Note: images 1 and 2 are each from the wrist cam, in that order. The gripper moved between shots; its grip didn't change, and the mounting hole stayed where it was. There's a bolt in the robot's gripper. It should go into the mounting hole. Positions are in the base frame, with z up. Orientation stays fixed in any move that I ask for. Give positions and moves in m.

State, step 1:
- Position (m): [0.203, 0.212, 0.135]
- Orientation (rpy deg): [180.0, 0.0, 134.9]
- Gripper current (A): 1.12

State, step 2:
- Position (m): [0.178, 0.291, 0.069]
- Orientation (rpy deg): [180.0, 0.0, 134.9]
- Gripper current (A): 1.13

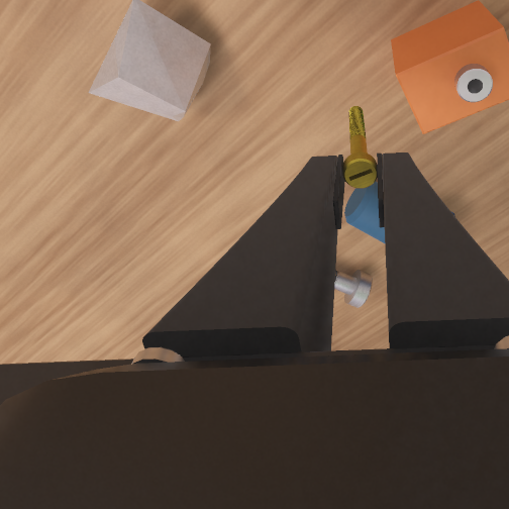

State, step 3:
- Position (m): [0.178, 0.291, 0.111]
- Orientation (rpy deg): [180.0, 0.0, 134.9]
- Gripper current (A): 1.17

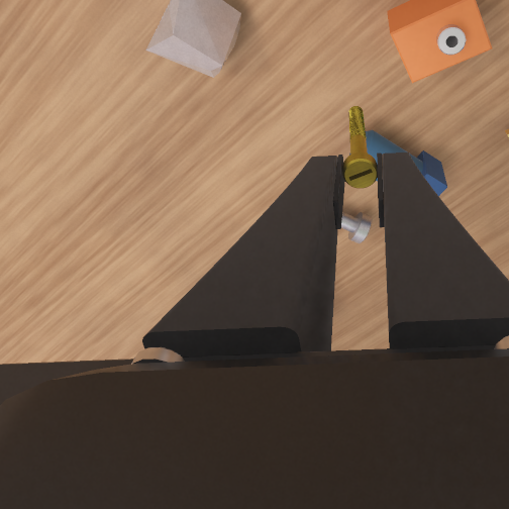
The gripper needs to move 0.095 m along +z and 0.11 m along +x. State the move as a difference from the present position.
[0.110, 0.000, 0.095]
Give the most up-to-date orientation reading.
[180.0, 0.0, 134.9]
